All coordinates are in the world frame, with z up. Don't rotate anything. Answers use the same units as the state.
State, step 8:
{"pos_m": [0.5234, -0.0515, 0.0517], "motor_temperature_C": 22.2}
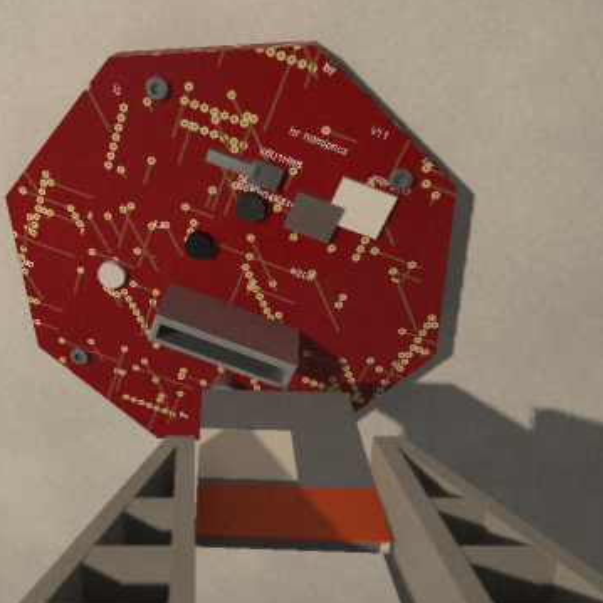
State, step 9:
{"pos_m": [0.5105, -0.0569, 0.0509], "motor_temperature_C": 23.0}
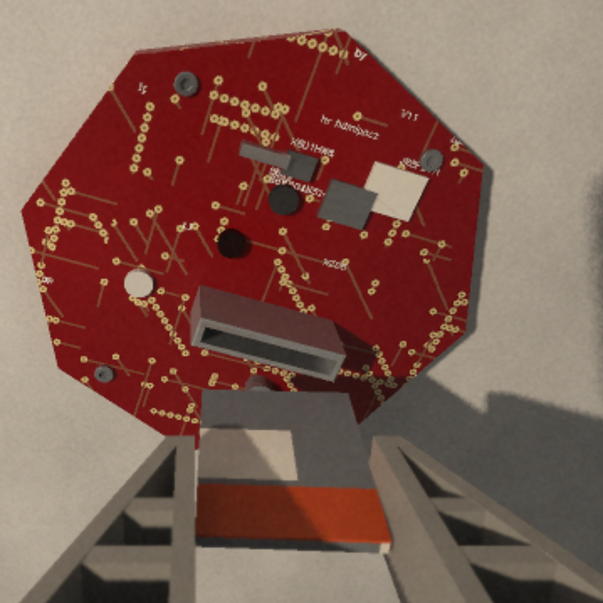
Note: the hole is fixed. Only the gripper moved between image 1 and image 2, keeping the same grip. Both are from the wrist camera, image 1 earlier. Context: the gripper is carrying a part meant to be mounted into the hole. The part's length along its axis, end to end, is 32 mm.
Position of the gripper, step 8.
[0.5234, -0.0515, 0.0517]

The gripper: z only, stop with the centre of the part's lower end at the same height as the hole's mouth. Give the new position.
[0.5105, -0.0569, 0.0390]

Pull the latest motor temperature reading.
23.0 C
